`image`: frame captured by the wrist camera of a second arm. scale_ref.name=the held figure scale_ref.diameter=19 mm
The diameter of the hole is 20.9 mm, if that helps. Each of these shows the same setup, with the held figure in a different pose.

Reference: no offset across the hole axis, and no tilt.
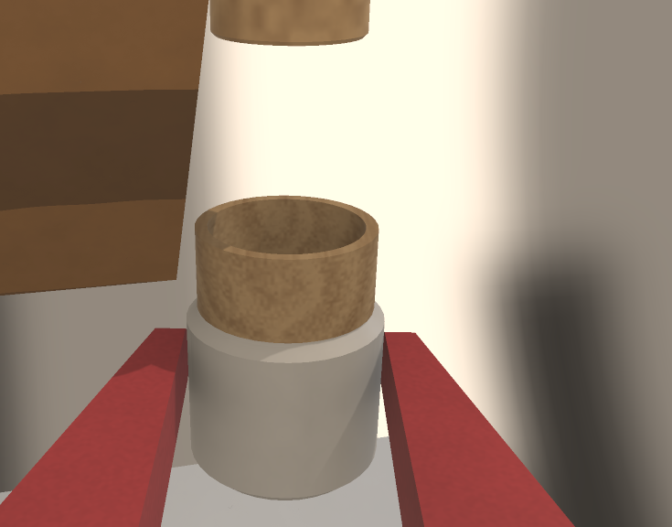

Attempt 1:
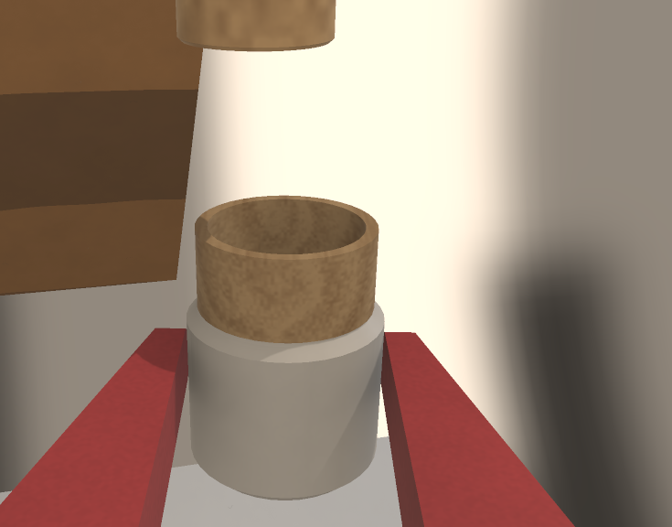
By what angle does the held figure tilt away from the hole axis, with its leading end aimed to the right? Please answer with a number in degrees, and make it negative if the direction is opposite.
0

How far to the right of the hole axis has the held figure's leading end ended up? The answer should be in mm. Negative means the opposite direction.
-4.0

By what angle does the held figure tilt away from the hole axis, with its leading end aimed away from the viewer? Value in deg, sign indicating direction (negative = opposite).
0

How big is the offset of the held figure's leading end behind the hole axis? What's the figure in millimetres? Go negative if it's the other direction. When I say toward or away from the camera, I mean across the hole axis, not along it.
-0.1

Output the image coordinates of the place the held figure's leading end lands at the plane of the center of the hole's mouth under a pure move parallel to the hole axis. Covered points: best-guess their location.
[256, 224]

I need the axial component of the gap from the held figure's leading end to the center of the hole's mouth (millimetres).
23.7 mm

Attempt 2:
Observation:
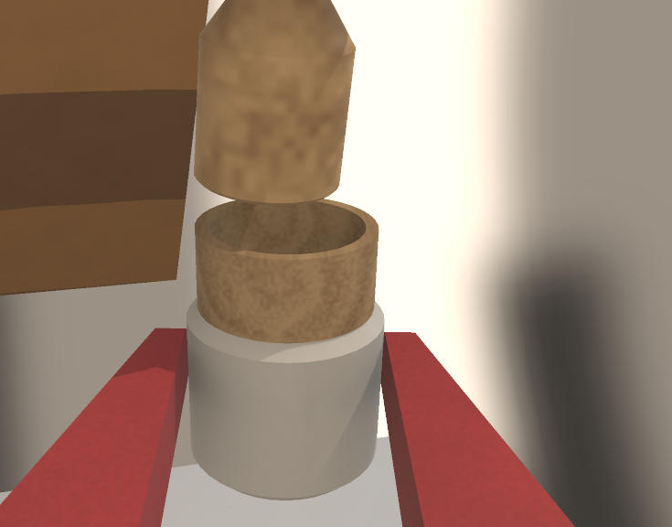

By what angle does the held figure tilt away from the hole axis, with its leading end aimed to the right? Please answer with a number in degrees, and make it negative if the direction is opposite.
-4

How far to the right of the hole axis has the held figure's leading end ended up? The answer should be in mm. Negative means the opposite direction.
-2.7

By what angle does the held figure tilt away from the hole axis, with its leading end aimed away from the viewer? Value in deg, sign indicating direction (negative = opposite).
3

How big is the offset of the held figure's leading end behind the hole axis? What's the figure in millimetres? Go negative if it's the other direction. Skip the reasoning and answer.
1.2

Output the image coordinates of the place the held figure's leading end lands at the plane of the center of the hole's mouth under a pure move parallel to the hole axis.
[266, 221]

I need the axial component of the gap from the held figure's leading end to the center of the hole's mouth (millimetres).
5.8 mm

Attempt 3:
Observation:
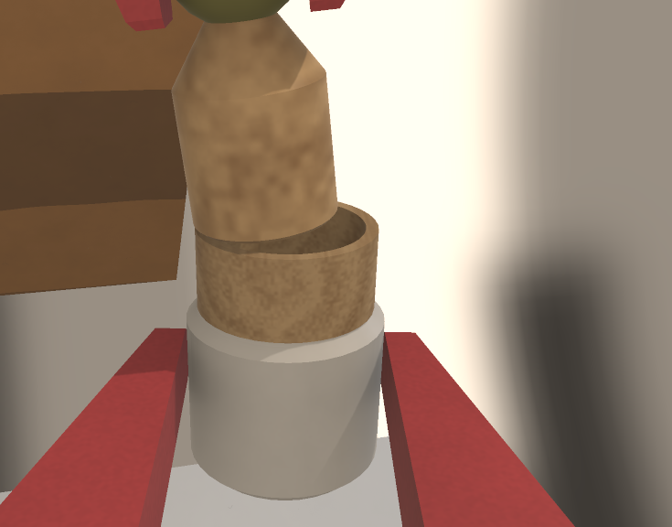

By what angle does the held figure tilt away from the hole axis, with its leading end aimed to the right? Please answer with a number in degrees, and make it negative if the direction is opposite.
7

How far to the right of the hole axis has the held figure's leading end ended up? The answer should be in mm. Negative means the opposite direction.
-2.8

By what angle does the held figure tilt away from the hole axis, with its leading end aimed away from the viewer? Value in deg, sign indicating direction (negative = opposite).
2

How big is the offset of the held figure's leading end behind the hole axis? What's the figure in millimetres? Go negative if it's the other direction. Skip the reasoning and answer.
-0.2

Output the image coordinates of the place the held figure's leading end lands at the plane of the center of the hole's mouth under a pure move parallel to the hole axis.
[265, 224]

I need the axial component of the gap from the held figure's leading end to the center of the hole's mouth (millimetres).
1.3 mm

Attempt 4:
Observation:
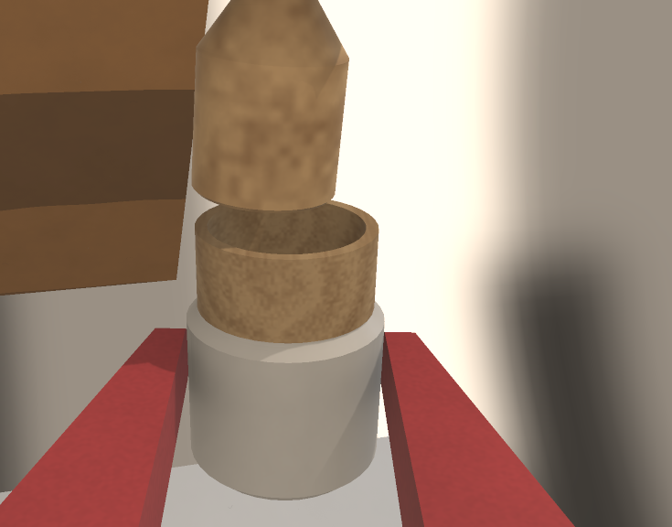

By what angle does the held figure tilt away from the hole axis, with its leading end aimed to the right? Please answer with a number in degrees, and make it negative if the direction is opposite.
-4

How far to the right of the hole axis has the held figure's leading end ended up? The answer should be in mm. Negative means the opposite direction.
-3.1

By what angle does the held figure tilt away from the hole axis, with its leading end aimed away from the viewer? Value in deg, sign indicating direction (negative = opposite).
0

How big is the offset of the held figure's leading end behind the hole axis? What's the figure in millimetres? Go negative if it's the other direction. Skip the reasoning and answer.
2.1

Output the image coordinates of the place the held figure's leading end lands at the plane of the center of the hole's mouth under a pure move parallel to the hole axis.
[263, 218]

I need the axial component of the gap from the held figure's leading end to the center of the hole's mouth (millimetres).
4.1 mm

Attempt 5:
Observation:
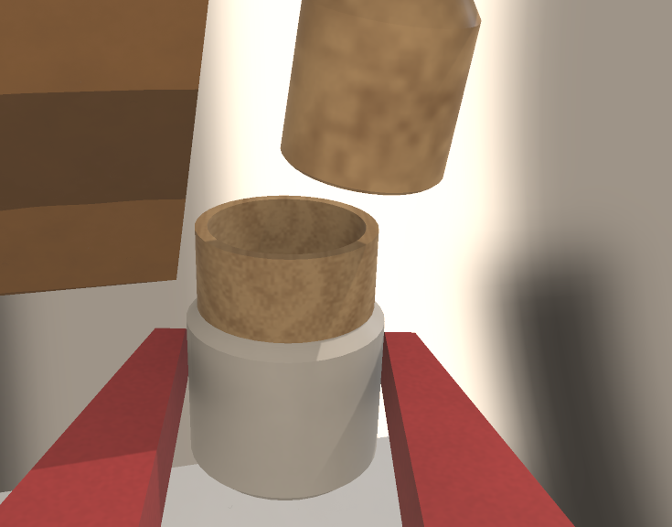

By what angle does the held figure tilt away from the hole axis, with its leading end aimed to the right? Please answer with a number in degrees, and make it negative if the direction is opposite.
-7

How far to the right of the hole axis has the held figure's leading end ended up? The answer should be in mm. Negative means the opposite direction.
8.9

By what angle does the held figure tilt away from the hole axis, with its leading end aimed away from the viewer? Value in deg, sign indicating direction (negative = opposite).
5

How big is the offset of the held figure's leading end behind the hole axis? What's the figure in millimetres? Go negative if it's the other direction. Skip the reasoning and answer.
-9.7

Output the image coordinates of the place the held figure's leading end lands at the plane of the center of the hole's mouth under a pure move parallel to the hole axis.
[356, 254]

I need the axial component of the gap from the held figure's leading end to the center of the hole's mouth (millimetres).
11.4 mm
